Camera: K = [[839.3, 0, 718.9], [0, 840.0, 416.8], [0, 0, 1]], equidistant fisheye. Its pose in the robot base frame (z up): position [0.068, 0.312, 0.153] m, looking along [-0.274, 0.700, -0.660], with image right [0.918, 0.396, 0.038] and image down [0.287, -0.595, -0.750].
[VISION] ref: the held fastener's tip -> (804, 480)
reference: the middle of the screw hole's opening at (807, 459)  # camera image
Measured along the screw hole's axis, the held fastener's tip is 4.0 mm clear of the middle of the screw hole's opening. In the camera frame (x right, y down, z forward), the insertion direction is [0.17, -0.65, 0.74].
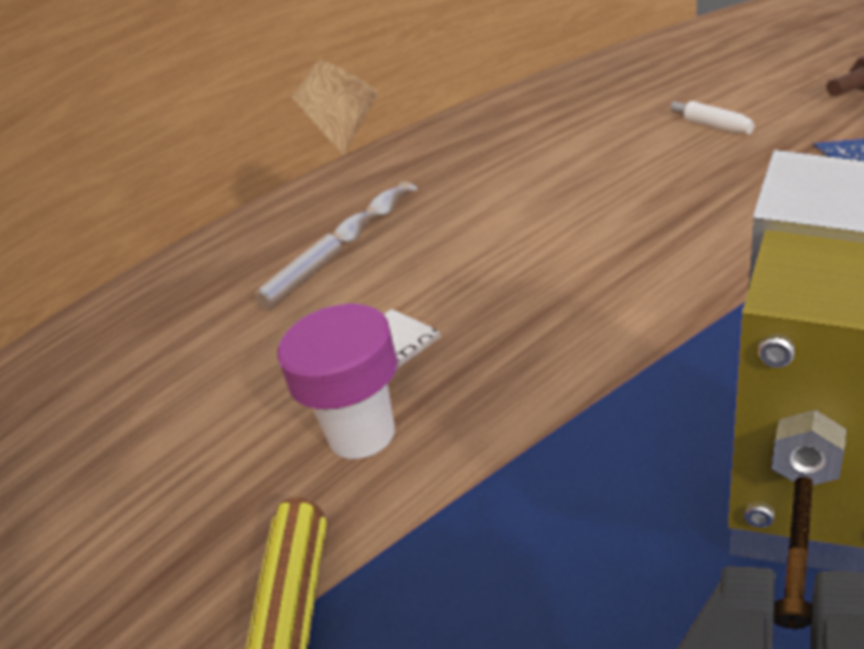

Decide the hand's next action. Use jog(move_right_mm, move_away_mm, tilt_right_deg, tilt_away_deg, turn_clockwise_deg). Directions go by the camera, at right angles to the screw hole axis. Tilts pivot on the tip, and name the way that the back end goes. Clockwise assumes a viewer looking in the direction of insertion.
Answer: jog(0.1, -0.7, -3, -12, 0)
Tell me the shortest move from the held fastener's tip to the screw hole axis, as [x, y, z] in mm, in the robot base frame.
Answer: [0.1, 0.0, 0.7]
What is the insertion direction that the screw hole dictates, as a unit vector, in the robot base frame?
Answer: [-0.23, 0.97, 0.00]
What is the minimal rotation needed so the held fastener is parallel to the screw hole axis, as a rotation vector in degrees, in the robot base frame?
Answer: [-11, -3, -3]
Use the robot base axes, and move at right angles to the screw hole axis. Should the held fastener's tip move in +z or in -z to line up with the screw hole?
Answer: +z
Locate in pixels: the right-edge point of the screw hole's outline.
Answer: (821, 461)
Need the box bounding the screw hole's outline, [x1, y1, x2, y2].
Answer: [793, 449, 821, 469]
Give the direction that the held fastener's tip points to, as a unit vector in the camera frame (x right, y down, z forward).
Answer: [0.13, -0.79, 0.60]
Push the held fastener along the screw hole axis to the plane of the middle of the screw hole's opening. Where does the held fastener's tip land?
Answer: (806, 462)
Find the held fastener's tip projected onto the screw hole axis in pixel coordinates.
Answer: (805, 477)
